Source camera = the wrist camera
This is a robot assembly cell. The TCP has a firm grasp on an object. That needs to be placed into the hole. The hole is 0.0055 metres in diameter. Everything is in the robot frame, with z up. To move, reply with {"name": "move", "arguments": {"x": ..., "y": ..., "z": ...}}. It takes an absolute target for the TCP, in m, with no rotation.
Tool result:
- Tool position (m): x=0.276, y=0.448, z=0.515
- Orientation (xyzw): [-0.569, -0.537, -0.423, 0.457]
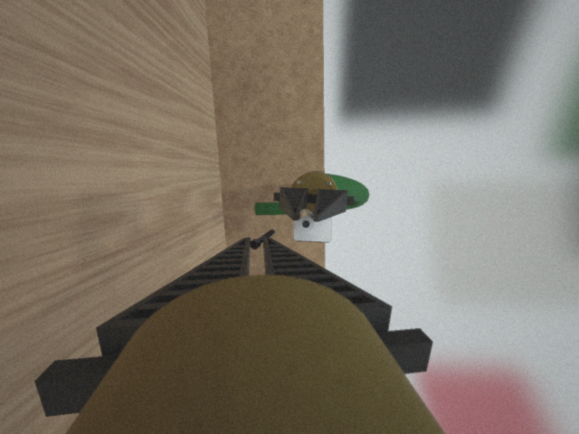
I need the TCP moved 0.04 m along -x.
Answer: {"name": "move", "arguments": {"x": 0.236, "y": 0.448, "z": 0.515}}
